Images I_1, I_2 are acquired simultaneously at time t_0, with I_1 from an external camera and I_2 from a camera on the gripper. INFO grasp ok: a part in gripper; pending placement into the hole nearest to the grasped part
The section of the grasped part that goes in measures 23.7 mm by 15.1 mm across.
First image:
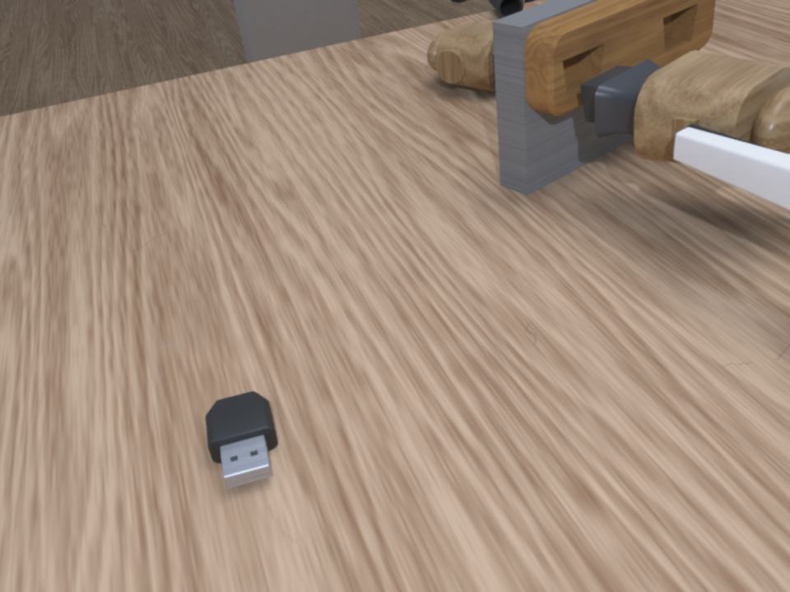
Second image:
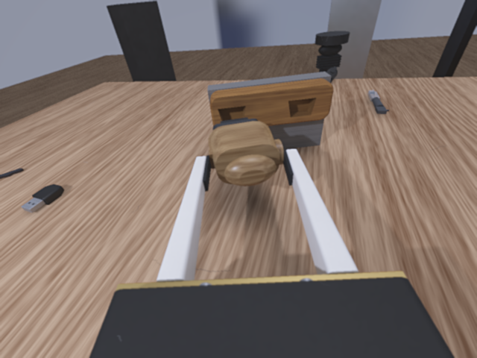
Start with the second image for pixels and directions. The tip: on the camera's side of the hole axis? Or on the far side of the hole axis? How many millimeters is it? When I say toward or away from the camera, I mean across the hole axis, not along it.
7.6 mm to the far side
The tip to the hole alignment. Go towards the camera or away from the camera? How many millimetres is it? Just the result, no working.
7.6 mm towards
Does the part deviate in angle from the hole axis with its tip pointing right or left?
left
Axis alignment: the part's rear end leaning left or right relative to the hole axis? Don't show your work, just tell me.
right
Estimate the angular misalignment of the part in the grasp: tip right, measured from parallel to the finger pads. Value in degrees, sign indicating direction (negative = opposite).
-8
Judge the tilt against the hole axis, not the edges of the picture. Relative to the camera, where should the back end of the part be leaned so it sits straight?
Away from the camera
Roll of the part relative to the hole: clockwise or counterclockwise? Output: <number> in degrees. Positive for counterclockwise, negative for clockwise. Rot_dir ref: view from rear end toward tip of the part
0
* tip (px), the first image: [598, 94]
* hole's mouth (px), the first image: [583, 72]
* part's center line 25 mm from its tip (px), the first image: [658, 102]
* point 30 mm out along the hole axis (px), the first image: [651, 87]
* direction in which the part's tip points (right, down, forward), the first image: [-0.69, -0.28, 0.67]
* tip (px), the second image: [234, 127]
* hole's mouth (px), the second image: [232, 116]
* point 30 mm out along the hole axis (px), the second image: [234, 131]
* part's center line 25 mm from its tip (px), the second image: [239, 139]
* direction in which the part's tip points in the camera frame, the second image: [-0.14, -0.58, 0.81]
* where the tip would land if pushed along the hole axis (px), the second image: [234, 124]
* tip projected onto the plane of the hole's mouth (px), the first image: [584, 91]
